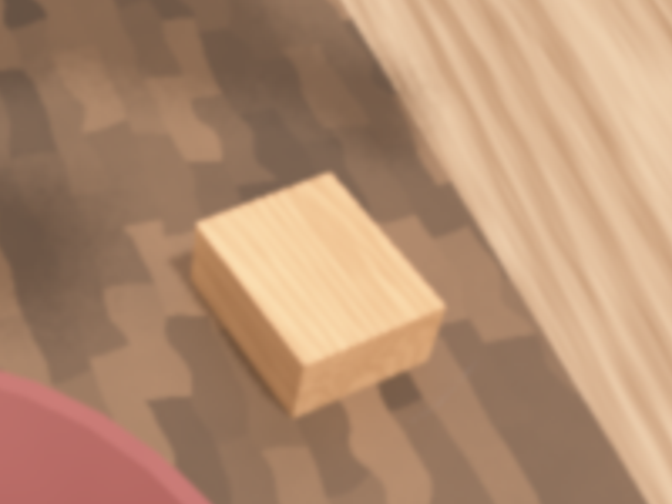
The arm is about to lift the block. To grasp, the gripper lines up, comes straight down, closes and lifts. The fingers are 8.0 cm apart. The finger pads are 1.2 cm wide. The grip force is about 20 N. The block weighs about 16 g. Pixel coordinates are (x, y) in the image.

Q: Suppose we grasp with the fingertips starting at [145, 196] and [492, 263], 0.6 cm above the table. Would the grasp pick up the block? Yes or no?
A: No
